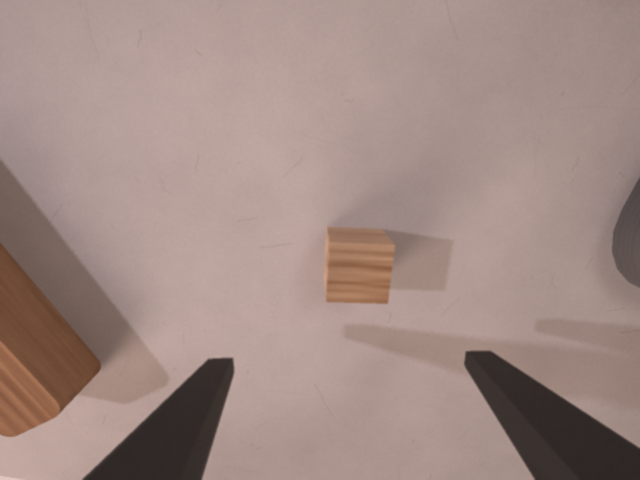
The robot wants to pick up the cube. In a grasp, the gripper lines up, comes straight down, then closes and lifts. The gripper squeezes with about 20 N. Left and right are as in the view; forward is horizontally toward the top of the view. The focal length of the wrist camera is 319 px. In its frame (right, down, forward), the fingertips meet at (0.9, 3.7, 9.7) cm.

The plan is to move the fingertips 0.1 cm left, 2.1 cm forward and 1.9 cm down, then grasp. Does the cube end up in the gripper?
Yes
